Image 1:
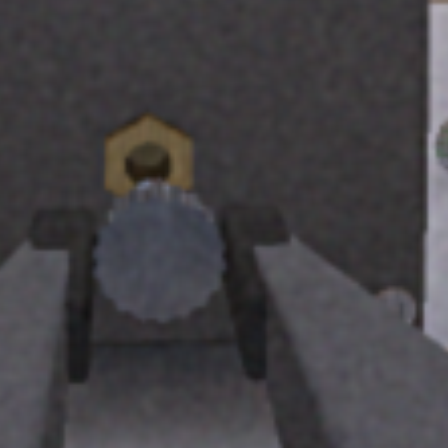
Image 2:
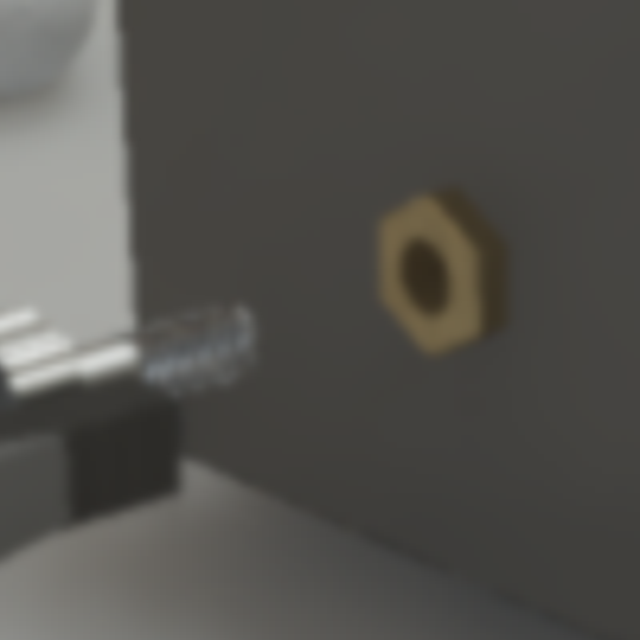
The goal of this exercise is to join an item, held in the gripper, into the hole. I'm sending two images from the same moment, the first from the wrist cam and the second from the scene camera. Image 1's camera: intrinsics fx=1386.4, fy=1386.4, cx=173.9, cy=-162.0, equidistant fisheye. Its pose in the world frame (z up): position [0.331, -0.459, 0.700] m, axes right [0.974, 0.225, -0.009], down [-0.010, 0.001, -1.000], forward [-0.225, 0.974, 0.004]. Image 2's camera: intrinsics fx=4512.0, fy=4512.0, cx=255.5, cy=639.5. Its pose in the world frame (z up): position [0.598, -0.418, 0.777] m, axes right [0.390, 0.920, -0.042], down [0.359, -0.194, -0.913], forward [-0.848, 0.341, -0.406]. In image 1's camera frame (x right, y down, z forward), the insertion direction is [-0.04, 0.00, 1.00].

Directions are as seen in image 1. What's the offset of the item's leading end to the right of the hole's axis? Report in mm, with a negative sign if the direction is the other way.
0
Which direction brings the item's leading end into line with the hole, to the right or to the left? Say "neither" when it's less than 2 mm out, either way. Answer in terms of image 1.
neither
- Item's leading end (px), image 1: (153, 201)
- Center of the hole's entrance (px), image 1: (148, 165)
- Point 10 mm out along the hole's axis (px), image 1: (150, 182)
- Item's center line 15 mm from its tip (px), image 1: (157, 234)
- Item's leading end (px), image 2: (236, 338)
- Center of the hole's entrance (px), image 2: (425, 277)
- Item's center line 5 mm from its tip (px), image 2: (185, 354)
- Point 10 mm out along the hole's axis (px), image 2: (329, 307)
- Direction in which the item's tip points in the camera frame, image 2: [0.79, -0.28, 0.55]
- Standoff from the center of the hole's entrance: 20 mm
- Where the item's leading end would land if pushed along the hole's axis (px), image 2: (427, 279)
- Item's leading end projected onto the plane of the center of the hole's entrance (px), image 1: (150, 165)
